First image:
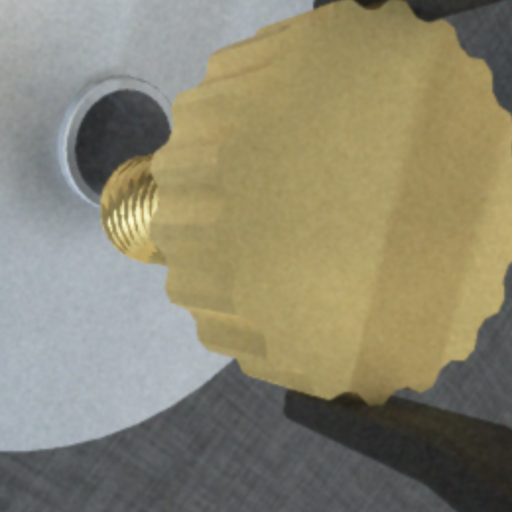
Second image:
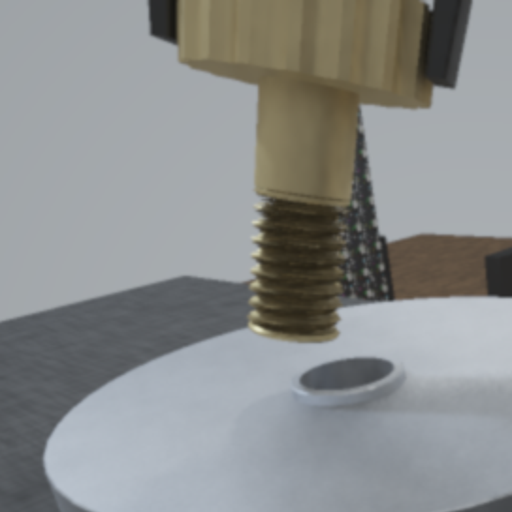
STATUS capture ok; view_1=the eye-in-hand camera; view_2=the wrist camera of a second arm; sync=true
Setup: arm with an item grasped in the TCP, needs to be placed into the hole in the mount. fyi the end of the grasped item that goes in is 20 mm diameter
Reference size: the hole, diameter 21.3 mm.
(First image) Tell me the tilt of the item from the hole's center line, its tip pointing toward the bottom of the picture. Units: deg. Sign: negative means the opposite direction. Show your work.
Tip at (146, 209)
50 mm back along its center line: (311, 207)
If it were straight, that would be at (334, 291)
The difference has a component of 70.5 px toward the top of the picture
At about 7.34 px/mm, that's 70.5 / 7.34 = 9.6 mm
Its back end leans asin(9.6 / 50) = 11° that way, so its tip points toward the bottom of the picture
So: 11

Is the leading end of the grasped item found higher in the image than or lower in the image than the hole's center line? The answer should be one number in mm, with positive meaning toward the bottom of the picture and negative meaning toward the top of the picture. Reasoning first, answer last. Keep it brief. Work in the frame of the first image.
Tip at (146, 209), hole at (125, 146)
Gap along the axis ≈ 10.1 mm
Pushed straight in, it lands at (119, 198)
Its miss has a component of 50.6 px toward the bottom of the picture
Scale that way ≈ 5.22 px/mm
Offset = 50.6 / 5.22 = 9.7 mm
So: 9.7

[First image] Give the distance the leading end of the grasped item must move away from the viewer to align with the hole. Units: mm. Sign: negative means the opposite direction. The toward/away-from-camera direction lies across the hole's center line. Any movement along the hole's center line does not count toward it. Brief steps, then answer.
The first image: tip at (146, 209), hole at (125, 146)
The second image: tip at (294, 332), hole at (347, 372)
Let g be the gap along the axis, d the offset away from the first image's camera, and s the offset downward in the first image
s ≈ 9.7 mm
In the first image it looks 7.3 mm out along the axis: 0.53 g + 0.85 d - 0.05 s = 7.3
In the second image it looks 10.4 mm out along the axis: 0.95 g - 0.27 d + 0.17 s = 10.4
Solving: g = 10.0 mm, d = 2.9 mm
So: -2.9

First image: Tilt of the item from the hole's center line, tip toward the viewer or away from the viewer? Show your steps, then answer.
If it were straight, the item would be seen about 35° from end-on
It's seen about 26° from end-on
Its back end leans 35 - 26 = 9° toward the viewer, so its tip points away from the viewer
So: away
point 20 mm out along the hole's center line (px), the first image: (183, 165)
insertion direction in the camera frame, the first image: [-0.57, -0.31, 0.76]
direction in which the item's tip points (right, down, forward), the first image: [-0.49, -0.08, 0.87]
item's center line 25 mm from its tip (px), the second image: (301, 214)
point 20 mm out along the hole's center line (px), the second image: (331, 284)
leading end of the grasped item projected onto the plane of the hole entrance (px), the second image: (303, 376)
